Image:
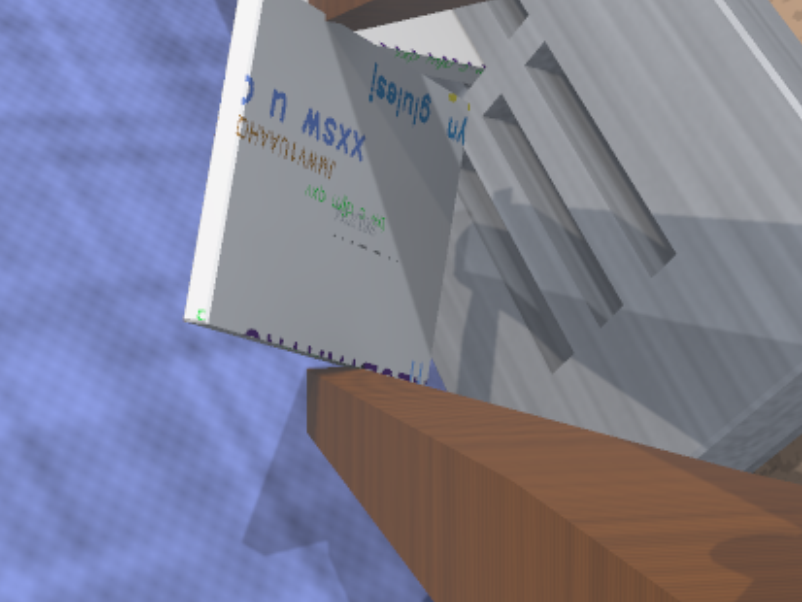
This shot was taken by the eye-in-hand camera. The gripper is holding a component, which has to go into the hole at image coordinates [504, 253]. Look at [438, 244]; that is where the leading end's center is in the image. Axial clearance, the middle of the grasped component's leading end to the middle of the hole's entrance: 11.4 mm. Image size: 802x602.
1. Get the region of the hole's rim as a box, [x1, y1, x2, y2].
[442, 142, 574, 374]
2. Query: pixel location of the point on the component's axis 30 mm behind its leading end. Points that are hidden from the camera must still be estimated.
[239, 155]
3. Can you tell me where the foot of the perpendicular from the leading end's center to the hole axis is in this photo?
[405, 239]
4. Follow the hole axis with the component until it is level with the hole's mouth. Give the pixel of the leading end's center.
[538, 257]
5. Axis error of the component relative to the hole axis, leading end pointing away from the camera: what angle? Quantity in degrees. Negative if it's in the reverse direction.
21
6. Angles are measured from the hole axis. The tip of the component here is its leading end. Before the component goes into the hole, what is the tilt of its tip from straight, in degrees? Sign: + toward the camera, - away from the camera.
-21°
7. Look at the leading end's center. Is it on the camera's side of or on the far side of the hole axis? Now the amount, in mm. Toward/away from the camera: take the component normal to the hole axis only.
Camera's side, 4 mm
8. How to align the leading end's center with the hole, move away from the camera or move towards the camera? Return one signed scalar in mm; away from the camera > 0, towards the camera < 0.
4
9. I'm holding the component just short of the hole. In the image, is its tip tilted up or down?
Down
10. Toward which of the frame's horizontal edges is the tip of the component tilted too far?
Toward the bottom edge
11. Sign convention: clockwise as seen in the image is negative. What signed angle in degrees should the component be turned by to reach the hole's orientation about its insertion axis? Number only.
41
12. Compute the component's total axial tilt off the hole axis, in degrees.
22 deg
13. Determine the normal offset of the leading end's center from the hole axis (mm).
4 mm
